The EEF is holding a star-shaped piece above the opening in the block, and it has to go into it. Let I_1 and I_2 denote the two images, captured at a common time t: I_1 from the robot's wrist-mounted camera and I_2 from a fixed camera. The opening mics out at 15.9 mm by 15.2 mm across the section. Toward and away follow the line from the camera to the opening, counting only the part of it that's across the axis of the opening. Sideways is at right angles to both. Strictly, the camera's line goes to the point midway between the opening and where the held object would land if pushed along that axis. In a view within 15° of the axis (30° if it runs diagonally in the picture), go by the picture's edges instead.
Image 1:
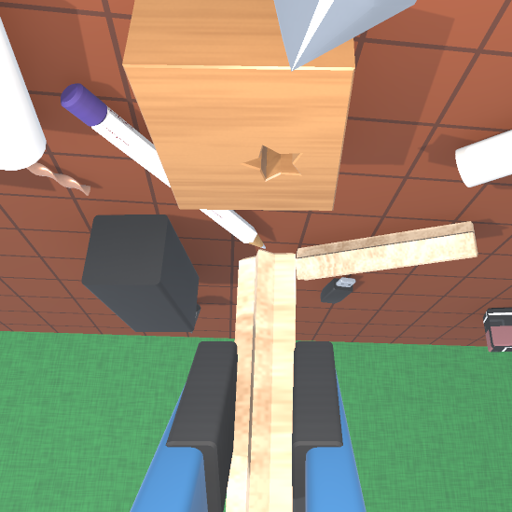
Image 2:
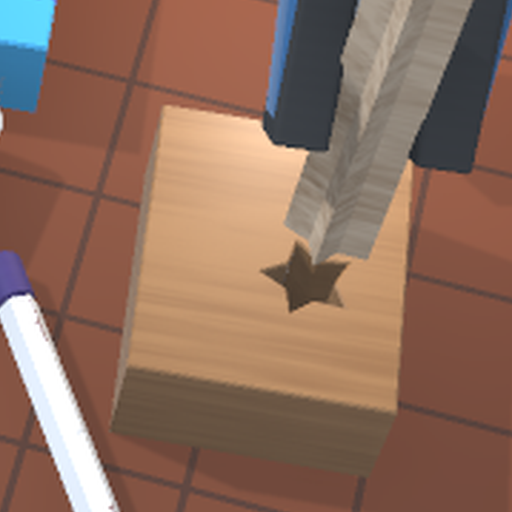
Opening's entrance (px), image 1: [274, 164]
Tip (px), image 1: [270, 258]
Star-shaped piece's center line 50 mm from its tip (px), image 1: [264, 472]
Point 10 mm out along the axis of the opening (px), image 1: [273, 197]
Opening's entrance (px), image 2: [308, 278]
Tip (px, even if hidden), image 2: [329, 234]
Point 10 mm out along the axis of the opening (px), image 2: [320, 246]
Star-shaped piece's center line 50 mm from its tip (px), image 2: [397, 53]
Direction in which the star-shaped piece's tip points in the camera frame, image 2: [0.00, 0.51, 0.86]
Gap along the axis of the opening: 24 mm
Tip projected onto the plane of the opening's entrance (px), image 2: [301, 312]
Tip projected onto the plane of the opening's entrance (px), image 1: [272, 179]
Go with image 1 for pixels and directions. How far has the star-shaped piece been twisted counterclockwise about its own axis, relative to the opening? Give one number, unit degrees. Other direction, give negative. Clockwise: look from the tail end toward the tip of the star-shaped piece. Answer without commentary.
1.0
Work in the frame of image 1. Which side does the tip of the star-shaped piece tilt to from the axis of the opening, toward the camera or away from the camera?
Toward
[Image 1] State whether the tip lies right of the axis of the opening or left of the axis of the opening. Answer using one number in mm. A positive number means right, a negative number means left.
0
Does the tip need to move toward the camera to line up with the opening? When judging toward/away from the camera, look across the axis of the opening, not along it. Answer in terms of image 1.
Yes
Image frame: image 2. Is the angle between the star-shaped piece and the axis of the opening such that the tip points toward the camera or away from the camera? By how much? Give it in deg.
Away, 2.3°
